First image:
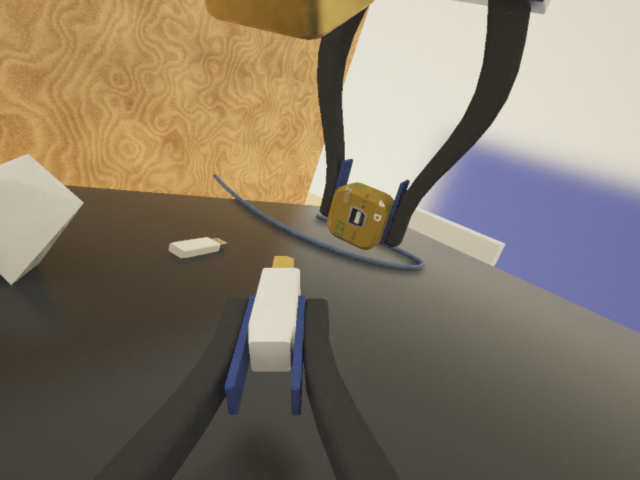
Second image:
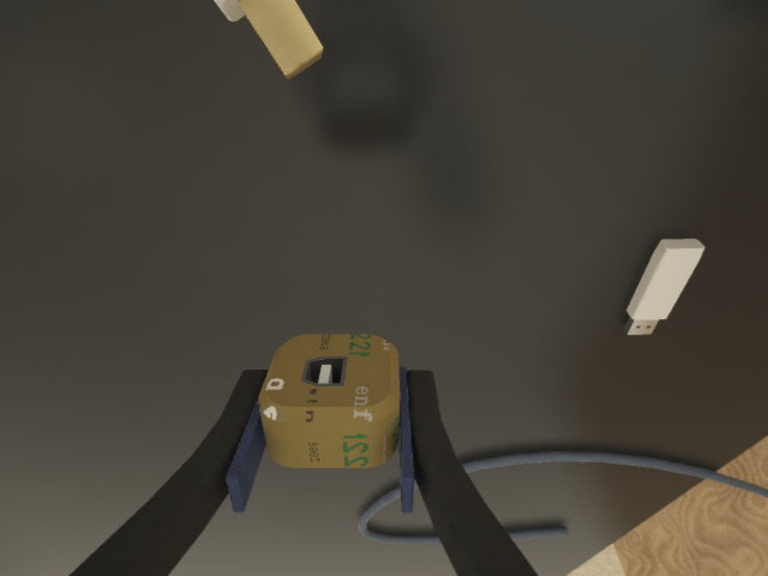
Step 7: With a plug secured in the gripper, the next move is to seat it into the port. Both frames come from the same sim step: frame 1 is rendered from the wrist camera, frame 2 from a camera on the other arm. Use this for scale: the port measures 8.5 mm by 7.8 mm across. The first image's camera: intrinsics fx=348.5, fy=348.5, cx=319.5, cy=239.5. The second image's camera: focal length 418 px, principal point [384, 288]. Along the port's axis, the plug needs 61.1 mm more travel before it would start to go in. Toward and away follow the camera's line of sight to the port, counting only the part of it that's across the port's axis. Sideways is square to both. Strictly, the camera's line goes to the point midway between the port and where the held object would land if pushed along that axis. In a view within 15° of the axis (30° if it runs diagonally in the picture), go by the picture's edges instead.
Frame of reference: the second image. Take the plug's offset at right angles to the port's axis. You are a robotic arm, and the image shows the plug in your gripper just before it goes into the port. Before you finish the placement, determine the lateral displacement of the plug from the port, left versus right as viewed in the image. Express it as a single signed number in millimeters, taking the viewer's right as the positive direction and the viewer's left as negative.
+1 mm
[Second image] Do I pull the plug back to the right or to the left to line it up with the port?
left
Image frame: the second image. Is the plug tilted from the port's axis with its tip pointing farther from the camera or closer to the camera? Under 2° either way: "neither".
closer
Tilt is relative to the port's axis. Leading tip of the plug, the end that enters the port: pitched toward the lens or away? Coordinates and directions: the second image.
Toward the lens
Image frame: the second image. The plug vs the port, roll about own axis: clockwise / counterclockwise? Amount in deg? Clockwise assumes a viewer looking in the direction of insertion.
12° counterclockwise
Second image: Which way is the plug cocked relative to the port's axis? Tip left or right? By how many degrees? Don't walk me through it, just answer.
31° right
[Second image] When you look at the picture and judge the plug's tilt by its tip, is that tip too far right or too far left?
The tip is too far right.
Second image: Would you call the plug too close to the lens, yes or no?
No
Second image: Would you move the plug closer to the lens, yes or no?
Yes
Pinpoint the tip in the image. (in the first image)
[284, 264]
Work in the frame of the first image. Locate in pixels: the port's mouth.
[356, 217]
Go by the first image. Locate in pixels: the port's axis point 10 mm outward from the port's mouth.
[348, 222]
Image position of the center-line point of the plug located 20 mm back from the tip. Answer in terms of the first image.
[279, 297]
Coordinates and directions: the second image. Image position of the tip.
[305, 66]
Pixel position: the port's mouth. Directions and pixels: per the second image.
[324, 370]
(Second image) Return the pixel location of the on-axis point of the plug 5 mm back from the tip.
[286, 36]
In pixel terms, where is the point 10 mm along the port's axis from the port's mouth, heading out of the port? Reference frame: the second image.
[321, 334]
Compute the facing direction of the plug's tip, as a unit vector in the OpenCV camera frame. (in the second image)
[0.53, 0.75, 0.39]
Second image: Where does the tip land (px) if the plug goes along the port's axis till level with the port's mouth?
[327, 357]
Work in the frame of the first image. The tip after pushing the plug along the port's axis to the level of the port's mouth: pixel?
[354, 225]
